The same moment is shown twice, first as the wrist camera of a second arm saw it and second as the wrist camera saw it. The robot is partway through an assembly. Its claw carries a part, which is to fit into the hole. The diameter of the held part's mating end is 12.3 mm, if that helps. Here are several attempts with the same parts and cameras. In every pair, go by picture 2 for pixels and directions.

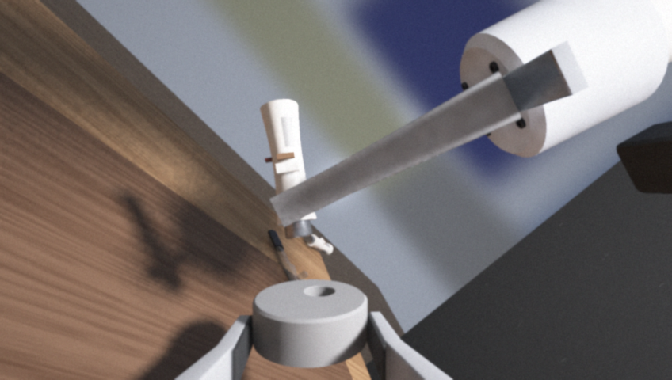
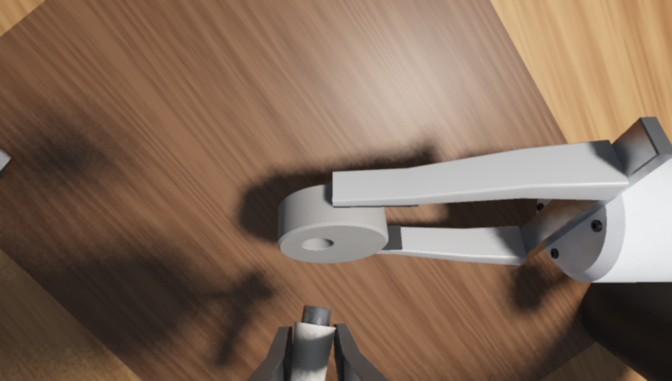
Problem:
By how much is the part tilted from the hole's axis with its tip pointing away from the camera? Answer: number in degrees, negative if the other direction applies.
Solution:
-10.4
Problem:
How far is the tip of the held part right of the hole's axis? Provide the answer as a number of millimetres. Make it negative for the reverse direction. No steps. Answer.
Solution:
-1
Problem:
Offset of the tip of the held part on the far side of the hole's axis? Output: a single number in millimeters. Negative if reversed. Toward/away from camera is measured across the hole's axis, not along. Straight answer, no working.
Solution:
+9
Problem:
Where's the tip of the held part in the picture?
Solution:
[317, 307]

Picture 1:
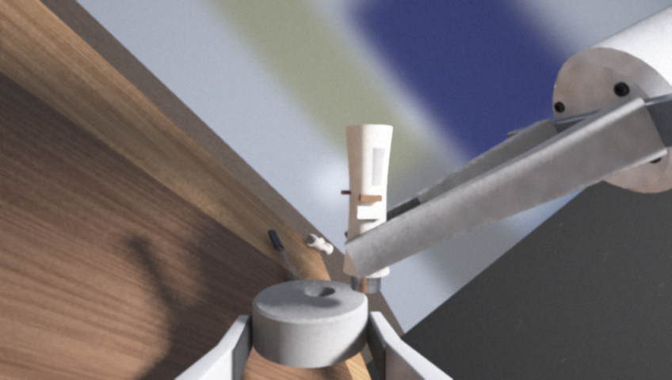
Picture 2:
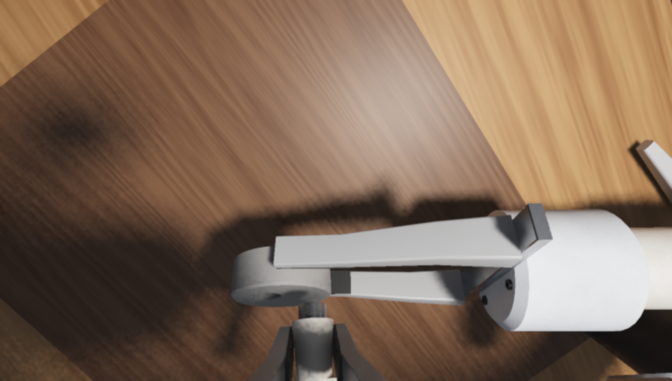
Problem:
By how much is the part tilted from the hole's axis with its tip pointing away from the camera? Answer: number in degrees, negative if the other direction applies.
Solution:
+0.4
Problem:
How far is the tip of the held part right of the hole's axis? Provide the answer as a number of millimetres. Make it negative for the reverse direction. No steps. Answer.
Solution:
+21
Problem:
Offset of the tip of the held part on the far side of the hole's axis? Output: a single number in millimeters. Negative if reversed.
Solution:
-21
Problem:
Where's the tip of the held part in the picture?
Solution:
[312, 304]

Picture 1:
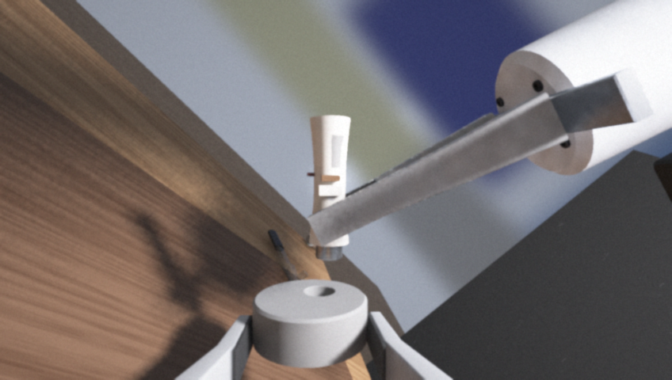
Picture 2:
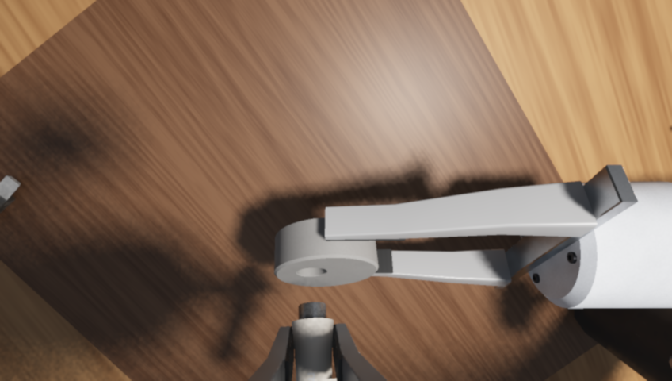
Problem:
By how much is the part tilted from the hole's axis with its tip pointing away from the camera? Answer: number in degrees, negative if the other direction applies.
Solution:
+0.2
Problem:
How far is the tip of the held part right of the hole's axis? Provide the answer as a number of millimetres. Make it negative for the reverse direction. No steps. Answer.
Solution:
0
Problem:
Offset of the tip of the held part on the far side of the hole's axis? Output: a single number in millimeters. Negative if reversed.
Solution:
-4
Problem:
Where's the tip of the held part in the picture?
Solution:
[312, 304]

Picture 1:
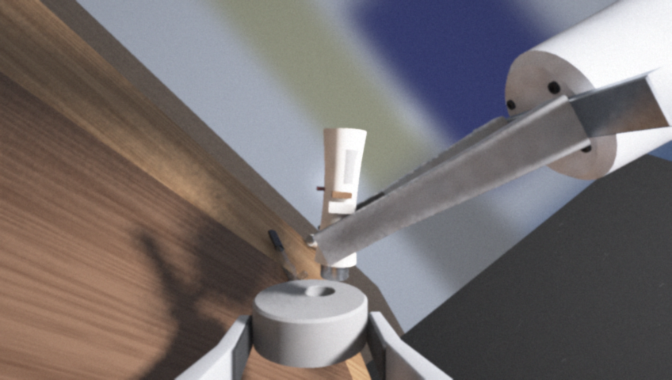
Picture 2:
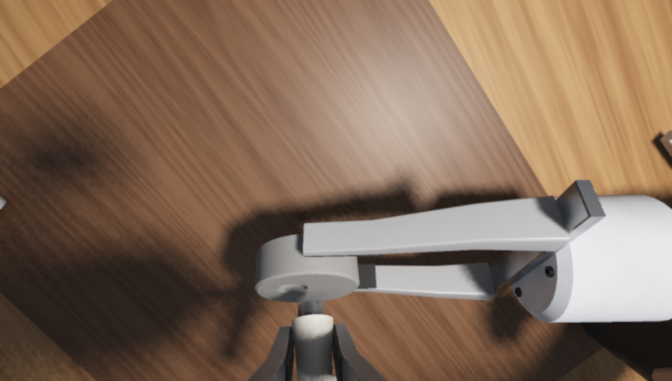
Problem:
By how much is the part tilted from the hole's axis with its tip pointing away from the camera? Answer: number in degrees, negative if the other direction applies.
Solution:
+3.8
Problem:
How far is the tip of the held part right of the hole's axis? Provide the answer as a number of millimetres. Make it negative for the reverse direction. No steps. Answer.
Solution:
+9
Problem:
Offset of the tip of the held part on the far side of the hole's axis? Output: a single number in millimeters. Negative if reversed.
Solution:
-7
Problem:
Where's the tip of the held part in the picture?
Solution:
[311, 304]

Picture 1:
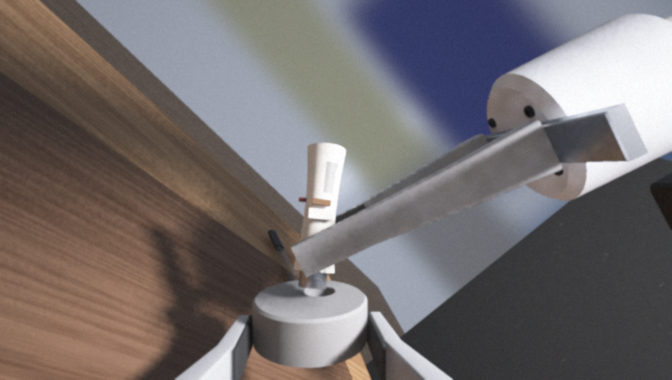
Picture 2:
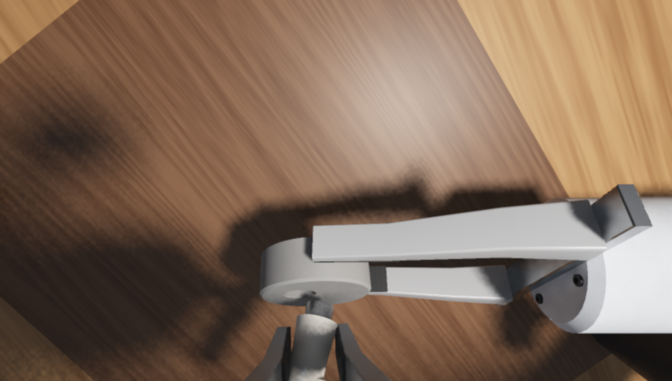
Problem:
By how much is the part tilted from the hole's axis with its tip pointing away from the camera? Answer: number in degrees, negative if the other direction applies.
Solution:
+4.9
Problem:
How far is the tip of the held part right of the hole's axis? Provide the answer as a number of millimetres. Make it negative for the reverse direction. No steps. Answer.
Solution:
+9
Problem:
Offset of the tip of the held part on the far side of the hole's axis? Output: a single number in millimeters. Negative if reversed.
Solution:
+3
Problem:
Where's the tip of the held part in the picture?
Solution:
[320, 305]

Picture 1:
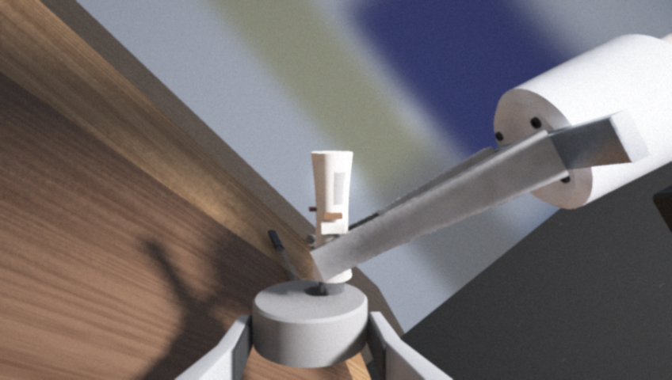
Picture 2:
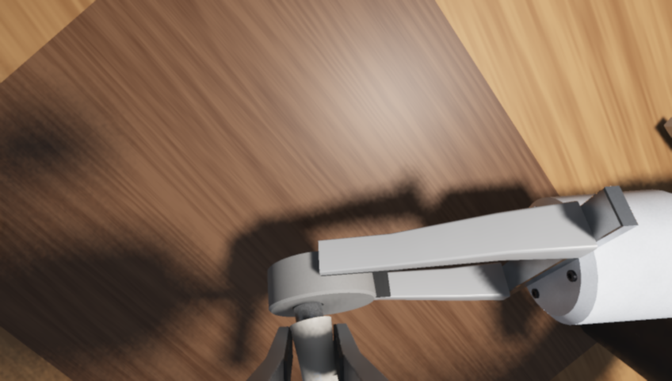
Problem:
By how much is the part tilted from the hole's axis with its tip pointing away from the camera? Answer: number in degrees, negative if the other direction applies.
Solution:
-0.2
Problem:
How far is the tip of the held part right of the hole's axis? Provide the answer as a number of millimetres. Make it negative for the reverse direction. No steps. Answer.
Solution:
0
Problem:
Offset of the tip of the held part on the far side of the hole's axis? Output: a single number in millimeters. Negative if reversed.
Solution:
-6
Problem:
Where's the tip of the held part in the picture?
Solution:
[307, 305]
